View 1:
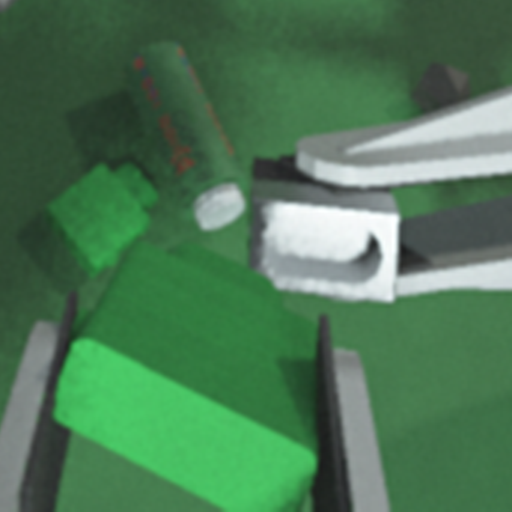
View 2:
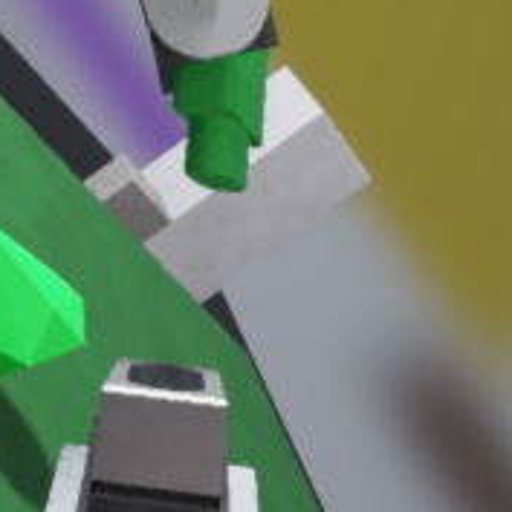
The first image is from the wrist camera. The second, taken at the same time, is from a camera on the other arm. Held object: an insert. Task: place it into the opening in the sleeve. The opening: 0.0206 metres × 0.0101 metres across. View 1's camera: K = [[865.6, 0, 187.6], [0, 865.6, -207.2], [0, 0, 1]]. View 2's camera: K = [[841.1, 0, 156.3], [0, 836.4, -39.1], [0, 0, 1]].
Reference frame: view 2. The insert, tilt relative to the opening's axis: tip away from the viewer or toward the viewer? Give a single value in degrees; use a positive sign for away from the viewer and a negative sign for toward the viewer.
-5
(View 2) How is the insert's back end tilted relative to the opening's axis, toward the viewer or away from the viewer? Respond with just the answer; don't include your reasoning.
Away
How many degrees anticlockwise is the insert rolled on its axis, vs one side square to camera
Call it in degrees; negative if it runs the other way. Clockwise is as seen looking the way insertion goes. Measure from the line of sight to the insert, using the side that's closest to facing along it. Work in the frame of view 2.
-14
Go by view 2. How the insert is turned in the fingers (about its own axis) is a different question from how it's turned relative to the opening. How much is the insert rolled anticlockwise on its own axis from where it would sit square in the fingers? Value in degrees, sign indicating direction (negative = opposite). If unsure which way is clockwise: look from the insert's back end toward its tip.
-16
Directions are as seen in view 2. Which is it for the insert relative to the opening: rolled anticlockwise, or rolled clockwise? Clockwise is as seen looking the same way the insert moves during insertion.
Clockwise
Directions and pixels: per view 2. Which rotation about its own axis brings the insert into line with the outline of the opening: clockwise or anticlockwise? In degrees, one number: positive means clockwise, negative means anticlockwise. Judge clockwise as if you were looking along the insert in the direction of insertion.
-16
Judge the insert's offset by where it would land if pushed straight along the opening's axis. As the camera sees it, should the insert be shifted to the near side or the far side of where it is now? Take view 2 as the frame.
the near side
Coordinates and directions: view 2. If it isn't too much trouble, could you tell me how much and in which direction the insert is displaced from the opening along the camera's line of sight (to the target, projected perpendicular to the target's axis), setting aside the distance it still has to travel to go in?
16.4 mm away from the camera
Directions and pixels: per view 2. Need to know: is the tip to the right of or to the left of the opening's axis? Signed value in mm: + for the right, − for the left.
4.5
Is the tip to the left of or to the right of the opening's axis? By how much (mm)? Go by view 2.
Right, 4.5 mm
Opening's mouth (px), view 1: (322, 250)
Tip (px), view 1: (222, 283)
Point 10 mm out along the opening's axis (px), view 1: (326, 278)
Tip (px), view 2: (215, 183)
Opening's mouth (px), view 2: (166, 376)
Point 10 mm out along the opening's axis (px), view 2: (174, 294)
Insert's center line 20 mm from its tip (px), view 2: (226, 62)
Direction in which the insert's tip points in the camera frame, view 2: [-0.11, 0.91, -0.39]
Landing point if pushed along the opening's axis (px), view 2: (199, 363)
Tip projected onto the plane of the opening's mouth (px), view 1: (229, 211)
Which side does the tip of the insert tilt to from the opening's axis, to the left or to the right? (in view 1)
Right
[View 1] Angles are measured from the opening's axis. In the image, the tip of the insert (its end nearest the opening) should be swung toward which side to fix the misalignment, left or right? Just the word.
left
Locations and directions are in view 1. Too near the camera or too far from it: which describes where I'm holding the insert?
Too near the camera.
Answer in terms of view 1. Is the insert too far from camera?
No
